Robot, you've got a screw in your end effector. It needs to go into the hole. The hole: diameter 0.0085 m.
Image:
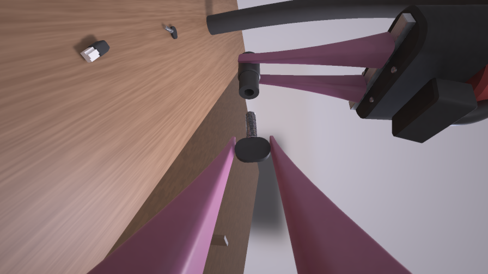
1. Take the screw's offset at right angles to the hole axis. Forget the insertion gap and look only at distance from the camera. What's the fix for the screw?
Move it away from the camera.

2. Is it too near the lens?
Yes

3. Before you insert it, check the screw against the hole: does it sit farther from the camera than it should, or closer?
Closer

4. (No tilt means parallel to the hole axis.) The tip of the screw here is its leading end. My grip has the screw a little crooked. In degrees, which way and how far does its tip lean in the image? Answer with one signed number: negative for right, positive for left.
2.6°
